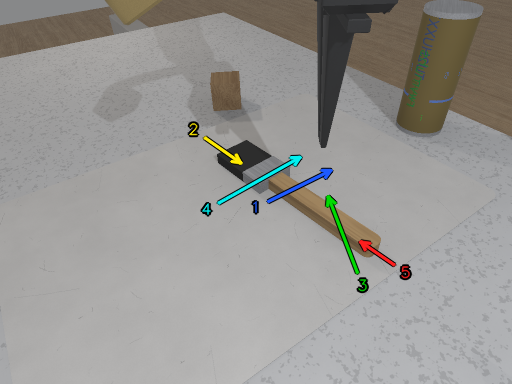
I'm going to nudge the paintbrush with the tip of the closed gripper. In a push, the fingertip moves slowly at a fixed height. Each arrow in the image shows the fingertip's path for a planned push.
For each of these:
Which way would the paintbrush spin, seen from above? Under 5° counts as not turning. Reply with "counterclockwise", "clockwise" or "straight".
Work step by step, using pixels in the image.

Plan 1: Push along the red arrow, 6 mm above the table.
Center of mass: (279, 183)
Path: (393, 264) to (361, 242)
Looking along the push, its line passes 3 mm left of the center of mass.
That leaves almost no lever to turn it.
Answer: straight
